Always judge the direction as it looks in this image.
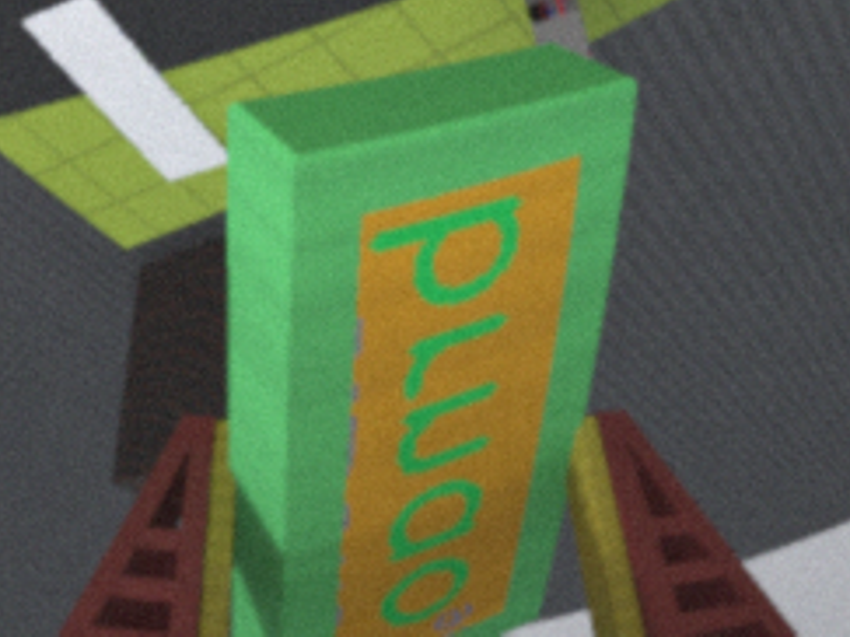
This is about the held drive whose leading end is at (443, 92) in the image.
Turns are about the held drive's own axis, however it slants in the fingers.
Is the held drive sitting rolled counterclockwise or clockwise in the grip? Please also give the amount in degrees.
27 degrees counterclockwise
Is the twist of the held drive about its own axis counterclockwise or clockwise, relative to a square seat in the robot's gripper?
Counterclockwise
